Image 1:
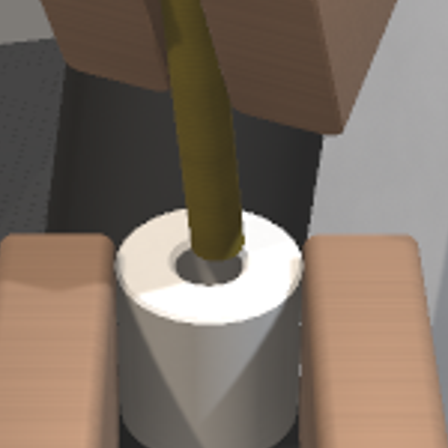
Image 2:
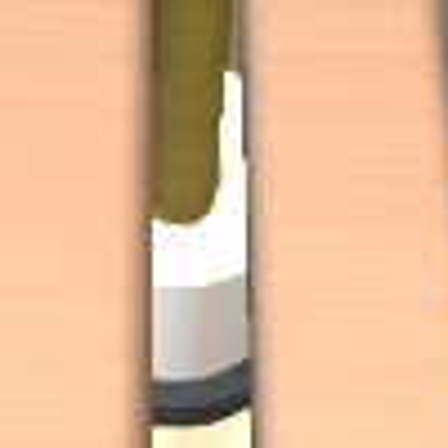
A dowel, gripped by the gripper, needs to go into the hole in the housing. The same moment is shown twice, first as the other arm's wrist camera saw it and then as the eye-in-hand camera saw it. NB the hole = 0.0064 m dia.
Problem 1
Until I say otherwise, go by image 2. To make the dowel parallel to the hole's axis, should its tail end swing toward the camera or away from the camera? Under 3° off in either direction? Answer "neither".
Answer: Toward

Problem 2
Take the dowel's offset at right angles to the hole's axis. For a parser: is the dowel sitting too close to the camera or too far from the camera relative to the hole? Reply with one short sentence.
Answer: It is too close to the camera.

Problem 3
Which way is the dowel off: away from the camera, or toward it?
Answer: toward

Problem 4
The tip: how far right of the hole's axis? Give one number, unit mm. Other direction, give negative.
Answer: 0

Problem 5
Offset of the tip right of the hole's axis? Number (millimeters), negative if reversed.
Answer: 0

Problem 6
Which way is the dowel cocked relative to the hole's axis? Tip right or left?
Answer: Left

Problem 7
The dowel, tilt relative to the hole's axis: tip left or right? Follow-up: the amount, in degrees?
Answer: Left, 2°
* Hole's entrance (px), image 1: (209,260)
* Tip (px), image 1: (217,242)
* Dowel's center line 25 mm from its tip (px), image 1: (193,32)
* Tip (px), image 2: (178,195)
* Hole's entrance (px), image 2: (177,169)
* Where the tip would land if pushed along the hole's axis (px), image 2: (178,198)
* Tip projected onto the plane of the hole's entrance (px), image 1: (217,246)

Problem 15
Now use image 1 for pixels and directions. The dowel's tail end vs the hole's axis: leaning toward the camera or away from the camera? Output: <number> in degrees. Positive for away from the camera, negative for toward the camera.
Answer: -6

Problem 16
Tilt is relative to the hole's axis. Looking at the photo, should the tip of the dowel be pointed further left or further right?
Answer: It should be pointed further left.

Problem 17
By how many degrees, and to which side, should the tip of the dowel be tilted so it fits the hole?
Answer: 5° to the left

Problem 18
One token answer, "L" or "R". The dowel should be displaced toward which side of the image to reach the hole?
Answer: L
